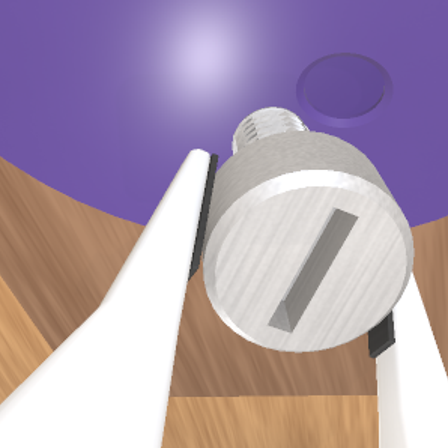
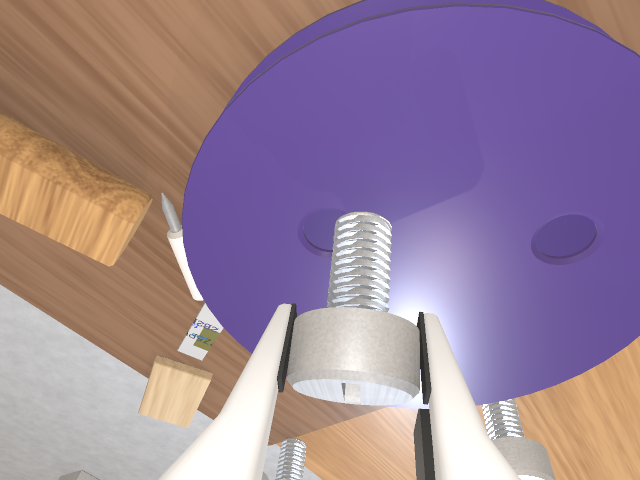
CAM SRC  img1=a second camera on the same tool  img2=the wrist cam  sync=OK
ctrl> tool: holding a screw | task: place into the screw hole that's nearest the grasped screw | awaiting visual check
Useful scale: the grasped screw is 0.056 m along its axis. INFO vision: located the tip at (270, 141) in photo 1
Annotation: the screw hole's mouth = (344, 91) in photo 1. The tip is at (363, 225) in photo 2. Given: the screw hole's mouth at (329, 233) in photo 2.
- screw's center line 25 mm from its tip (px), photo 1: (285, 188)
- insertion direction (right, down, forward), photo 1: [0.10, -0.62, 0.78]
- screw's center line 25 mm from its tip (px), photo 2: (358, 292)
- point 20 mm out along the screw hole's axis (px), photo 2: (324, 268)
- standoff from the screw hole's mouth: 12.8 mm
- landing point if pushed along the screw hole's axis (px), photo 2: (364, 204)
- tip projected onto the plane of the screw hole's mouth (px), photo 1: (273, 108)
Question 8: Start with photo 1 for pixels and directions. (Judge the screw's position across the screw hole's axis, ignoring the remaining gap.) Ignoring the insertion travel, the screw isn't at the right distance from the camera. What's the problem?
It's too far from the camera.
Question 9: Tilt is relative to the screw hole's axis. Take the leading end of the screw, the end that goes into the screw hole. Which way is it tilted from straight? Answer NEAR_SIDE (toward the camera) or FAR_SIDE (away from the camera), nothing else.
FAR_SIDE
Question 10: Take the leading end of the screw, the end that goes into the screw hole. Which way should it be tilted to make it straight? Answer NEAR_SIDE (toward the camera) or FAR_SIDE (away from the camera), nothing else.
NEAR_SIDE
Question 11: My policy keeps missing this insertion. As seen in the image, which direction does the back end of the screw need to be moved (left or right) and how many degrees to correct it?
Left, 11 degrees
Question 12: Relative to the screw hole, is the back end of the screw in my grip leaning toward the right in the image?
Yes
